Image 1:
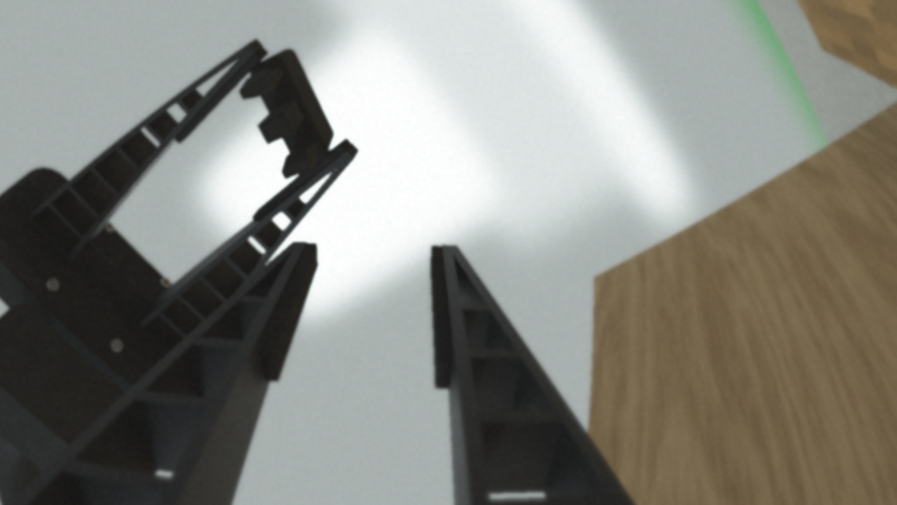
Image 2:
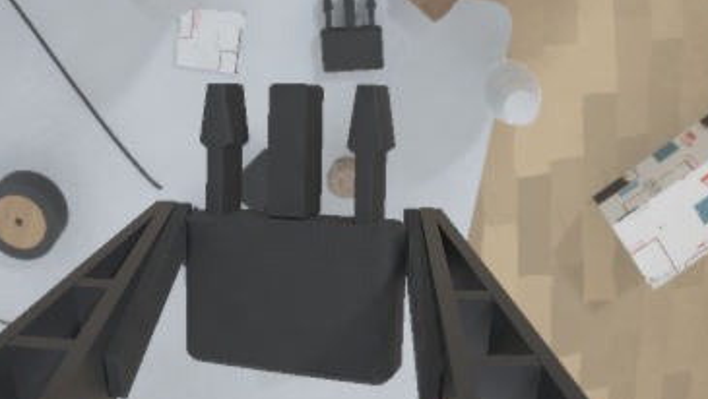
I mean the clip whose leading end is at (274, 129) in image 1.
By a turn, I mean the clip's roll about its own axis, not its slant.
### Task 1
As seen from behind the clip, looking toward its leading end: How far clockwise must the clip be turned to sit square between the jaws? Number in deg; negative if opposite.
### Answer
17

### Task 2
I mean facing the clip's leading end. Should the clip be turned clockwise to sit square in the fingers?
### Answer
no

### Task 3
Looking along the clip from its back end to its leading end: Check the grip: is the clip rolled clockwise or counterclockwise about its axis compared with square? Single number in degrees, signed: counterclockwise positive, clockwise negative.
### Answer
17

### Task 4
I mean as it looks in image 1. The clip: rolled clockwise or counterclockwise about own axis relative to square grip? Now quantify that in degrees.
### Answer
17 deg clockwise
